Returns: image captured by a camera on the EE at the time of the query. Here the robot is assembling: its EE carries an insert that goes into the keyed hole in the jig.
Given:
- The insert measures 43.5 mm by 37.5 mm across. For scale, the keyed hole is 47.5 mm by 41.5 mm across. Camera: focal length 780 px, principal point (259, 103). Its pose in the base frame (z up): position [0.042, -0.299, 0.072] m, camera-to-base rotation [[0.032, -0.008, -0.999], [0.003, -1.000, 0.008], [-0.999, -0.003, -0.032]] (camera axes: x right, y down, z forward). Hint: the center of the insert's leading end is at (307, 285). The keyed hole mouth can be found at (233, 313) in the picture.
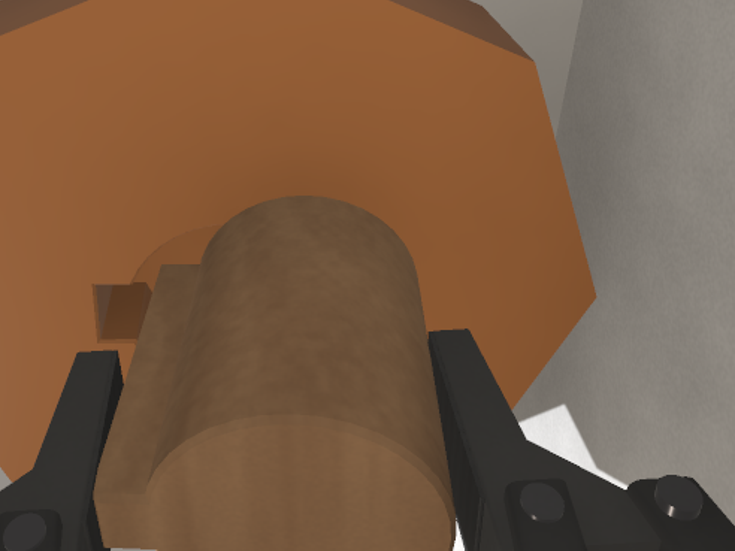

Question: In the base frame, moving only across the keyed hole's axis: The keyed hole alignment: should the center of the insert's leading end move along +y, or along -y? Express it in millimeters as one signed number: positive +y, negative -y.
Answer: -17

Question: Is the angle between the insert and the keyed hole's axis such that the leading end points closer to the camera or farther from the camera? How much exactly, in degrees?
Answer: closer, 1°

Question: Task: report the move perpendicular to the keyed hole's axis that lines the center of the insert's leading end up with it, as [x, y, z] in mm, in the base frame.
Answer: [-7.8, -16.6, 12.6]

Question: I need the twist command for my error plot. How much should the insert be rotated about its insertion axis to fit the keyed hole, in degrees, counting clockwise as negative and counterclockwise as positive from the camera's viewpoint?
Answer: -4°

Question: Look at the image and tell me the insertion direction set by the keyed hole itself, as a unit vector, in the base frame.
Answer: [-0.90, 0.43, 0.00]

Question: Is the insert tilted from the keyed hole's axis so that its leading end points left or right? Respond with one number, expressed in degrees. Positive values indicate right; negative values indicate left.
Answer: 6

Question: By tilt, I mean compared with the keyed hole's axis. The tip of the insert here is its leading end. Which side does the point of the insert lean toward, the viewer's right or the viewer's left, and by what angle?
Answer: The viewer's right, 6°

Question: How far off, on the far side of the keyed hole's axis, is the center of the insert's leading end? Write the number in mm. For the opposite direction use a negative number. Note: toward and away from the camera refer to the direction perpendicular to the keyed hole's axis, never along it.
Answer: -17

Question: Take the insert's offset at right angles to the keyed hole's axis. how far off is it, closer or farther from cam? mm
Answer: closer, 17 mm

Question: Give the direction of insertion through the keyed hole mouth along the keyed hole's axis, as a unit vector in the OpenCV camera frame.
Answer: [-0.03, -0.42, 0.91]

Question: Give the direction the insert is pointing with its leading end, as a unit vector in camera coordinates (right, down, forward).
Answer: [0.08, -0.44, 0.90]

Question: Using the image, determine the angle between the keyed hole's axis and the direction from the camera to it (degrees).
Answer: 40°

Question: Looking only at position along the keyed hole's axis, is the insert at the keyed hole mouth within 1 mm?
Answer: no

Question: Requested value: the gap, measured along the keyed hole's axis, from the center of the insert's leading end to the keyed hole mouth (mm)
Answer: 15 mm

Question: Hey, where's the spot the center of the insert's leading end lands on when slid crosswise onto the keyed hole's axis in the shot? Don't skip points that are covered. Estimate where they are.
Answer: (233, 368)

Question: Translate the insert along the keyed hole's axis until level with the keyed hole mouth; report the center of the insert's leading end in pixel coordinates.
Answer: (300, 236)
